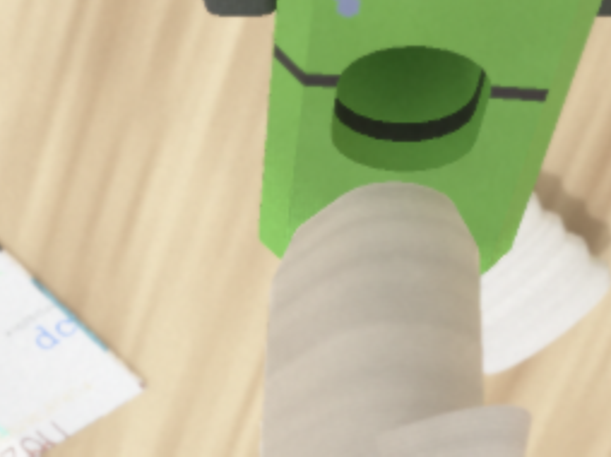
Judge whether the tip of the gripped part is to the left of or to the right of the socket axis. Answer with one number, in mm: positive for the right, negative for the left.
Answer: -2.1
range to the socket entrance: 10.0 cm
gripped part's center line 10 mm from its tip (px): [371, 382]
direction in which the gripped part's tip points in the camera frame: [-0.01, -0.76, 0.65]
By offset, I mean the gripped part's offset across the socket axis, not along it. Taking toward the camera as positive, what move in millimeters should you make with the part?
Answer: 1.2 mm
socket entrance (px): [408, 112]
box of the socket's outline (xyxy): [330, 46, 490, 171]
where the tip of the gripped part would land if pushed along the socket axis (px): [375, 121]
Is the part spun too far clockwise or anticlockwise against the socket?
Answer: clockwise
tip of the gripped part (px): [373, 226]
